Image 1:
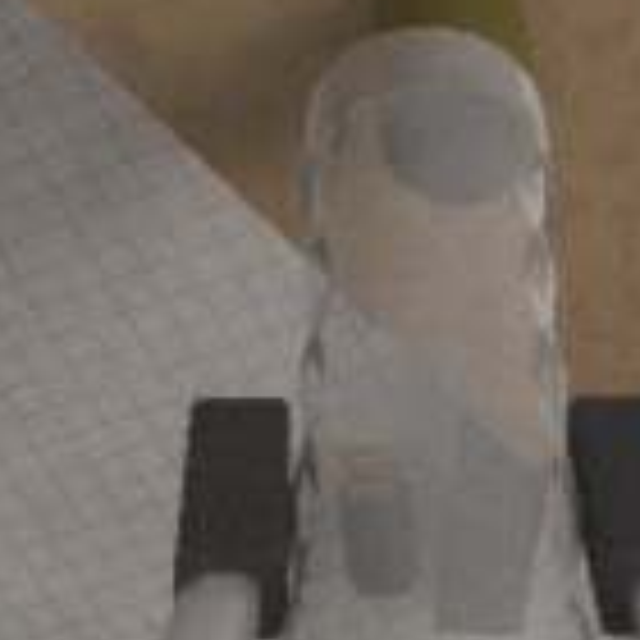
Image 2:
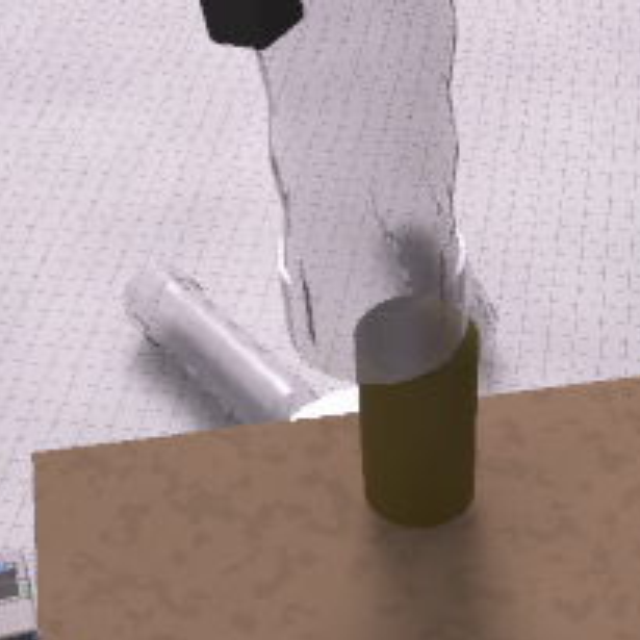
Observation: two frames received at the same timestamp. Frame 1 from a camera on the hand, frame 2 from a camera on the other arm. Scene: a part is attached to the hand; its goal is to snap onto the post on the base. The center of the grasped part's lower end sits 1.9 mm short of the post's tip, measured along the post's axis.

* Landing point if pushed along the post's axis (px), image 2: (377, 335)
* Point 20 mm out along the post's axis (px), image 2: (413, 191)
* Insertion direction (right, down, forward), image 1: [-0.01, -0.45, 0.89]

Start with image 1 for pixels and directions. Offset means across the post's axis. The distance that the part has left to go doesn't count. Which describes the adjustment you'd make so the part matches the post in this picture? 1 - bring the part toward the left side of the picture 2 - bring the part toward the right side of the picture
2

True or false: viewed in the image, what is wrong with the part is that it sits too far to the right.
False
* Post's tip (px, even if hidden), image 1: (464, 146)
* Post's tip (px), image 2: (416, 326)
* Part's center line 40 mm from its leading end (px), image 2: (353, 21)
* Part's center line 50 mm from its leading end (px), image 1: (433, 487)
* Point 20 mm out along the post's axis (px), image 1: (480, 268)
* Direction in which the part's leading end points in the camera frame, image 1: [0.04, -0.45, 0.89]

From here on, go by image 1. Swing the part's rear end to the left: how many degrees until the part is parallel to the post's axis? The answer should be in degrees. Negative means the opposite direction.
-2
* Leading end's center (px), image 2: (377, 323)
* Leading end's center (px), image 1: (425, 127)
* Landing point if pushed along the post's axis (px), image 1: (424, 117)

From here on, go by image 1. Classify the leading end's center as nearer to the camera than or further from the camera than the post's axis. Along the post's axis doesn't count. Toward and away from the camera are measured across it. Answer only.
Nearer

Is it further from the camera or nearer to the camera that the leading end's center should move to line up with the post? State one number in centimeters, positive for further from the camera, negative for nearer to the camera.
0.4
